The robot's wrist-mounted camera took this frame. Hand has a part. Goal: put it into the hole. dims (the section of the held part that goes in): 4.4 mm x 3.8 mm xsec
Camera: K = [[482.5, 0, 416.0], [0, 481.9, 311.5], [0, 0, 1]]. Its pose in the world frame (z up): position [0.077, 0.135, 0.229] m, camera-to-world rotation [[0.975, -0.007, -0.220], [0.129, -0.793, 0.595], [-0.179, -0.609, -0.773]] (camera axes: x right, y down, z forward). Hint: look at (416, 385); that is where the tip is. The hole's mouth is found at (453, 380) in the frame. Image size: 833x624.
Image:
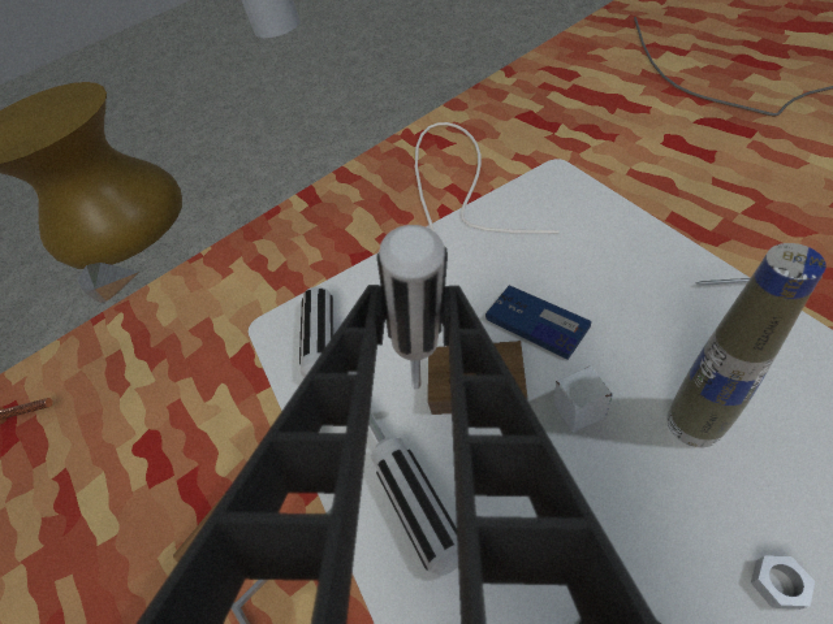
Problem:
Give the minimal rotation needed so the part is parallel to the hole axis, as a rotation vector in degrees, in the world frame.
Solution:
[-9, -11, 0]
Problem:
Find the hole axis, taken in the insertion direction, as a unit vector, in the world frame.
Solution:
[0.00, 0.00, -1.00]
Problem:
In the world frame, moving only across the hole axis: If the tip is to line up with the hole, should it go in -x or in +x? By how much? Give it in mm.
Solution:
+x, 14.2 mm
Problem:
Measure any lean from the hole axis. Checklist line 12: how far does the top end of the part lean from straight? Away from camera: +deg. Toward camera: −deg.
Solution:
-12°
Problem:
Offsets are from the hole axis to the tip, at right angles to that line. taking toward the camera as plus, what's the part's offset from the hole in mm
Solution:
+7.6 mm
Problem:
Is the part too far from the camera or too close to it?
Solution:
Too close to the camera, by 7.6 mm.
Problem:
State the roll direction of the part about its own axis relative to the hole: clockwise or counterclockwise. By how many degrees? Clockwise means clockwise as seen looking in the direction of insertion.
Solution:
Unclear from this view: probably between 12° clockwise and 29° counterclockwise. A closer look or another angle would help.
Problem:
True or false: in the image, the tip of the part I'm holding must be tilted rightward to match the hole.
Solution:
True
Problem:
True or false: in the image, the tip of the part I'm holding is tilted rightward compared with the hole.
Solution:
False
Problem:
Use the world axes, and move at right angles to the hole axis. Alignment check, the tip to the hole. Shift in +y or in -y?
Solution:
+y
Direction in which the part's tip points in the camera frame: [0.01, 0.47, 0.88]
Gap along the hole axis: 18.2 mm
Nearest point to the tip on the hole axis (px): (448, 361)
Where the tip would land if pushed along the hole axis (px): (422, 403)
